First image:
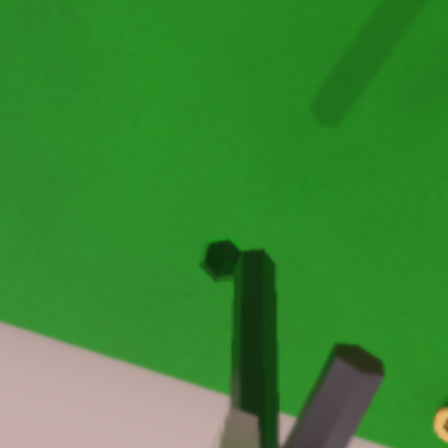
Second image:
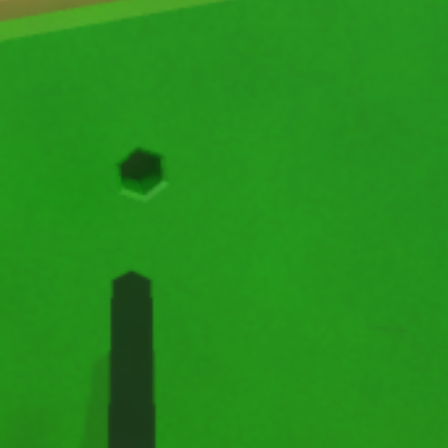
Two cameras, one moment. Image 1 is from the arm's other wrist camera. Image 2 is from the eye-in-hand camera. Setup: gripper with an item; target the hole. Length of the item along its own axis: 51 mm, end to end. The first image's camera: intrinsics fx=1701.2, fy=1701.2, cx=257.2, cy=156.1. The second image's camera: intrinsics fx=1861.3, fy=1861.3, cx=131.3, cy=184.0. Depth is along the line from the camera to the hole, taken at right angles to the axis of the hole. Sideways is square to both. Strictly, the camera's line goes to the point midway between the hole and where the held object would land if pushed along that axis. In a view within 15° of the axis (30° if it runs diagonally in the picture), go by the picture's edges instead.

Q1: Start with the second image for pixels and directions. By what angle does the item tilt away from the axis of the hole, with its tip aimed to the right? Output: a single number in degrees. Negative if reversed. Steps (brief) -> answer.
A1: Tip at [131, 289]
20 mm back along its center line: [131, 396]
If it were straight, that would be at [169, 388]
The difference has a component of 37.9 px to the left
At about 13.06 px/mm, that's 37.9 / 13.06 = 2.9 mm
Its back end leans asin(2.9 / 20) = 8° that way, so its tip points to the right
=> 8
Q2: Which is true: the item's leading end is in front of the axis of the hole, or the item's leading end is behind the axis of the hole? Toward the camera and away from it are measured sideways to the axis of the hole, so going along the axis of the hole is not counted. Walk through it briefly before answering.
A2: The second image: tip at [131, 289], hole at [141, 174]
The first image: tip at [254, 265], hole at [223, 259]
Let g be the gap along the axis, d the offset away from the second image's camera, and s the offset to the right in the second image
s ≈ -4.8 mm
In the second image it looks 8.7 mm out along the axis: 0.35 g + 0.94 d + 0.04 s = 8.7
In the first image it looks -0.7 mm out along the axis: 0.41 g - 0.86 d + 0.29 s = -0.7
Solving: g = 12.1 mm, d = 5.0 mm
=> behind
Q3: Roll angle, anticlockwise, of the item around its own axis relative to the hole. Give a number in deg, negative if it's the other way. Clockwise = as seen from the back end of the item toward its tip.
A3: -8
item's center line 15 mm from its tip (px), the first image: [254, 337]
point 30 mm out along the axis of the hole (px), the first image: [166, 392]
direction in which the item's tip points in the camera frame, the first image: [0.00, -0.36, 0.93]
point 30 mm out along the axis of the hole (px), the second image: [200, 299]
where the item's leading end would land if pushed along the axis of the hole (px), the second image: [113, 241]
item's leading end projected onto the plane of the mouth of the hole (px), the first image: [272, 219]
